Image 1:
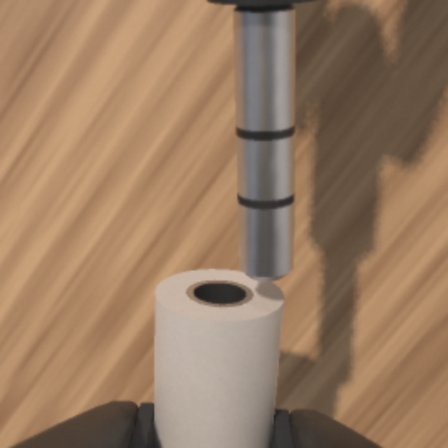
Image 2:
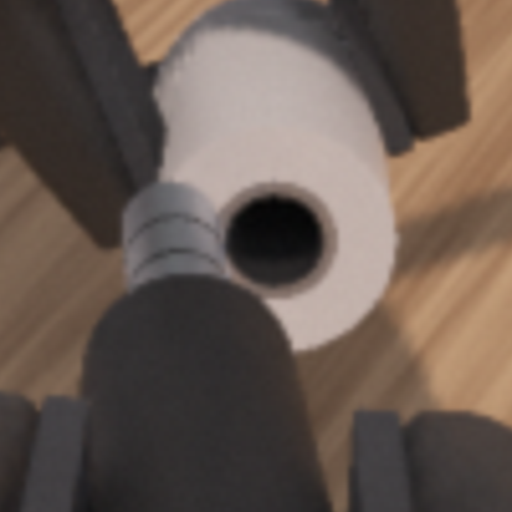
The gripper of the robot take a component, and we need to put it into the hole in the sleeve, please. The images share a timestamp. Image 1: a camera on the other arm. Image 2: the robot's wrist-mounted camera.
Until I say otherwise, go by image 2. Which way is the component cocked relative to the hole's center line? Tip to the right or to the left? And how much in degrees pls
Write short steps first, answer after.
Tip at [170, 223]
30 mm back along its center line: [188, 375]
If it were straight, that would be at [150, 398]
The difference has a component of 37.1 px to the right
At about 18.59 px/mm, that's 37.1 / 18.59 = 2.0 mm
Its back end leans asin(2.0 / 30) = 4° that way, so its tip points to the left
Answer: Left, 4°
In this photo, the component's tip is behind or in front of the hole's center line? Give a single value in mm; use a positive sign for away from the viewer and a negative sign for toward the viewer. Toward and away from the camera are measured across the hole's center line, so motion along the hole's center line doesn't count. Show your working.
Image 2: tip at [170, 223], hole at [274, 240]
Image 1: tip at [266, 274], hole at [219, 293]
Let g be the gap along the axis, d the offset away from image 2's camera, and s the offset to the right in image 2
s ≈ -7.0 mm
In image 2 it looks -1.2 mm out along the axis: 0.32 g + 0.94 d + 0.06 s = -1.2
In image 1 it looks 2.5 mm out along the axis: 0.92 g + 0.37 d + 0.16 s = 2.5
Solving: g = 4.9 mm, d = -2.5 mm
Answer: -2.5
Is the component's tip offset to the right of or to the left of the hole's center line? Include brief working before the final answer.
Tip at [170, 223], hole at [274, 240]
Gap along the axis ≈ 5.0 mm
Pushed straight in, it lands at [173, 200]
Its miss has a component of 103.8 px to the left
Scale that way ≈ 14.93 px/mm
Offset = 103.8 / 14.93 = 7.0 mm
Answer: Left
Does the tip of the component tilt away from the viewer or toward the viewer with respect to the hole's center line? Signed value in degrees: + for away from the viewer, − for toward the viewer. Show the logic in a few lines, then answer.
If it were straight, the component would be seen about 19° from end-on
It's seen about 16° from end-on
Its back end leans 19 - 16 = 3° toward the viewer, so its tip points away from the viewer
Answer: 3
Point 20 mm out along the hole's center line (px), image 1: [227, 133]
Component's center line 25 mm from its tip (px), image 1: [264, 51]
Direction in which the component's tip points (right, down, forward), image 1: [0.03, 0.88, 0.47]
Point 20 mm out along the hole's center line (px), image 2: [275, 348]
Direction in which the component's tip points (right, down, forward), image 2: [-0.05, -0.24, 0.97]
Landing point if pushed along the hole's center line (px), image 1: [263, 312]
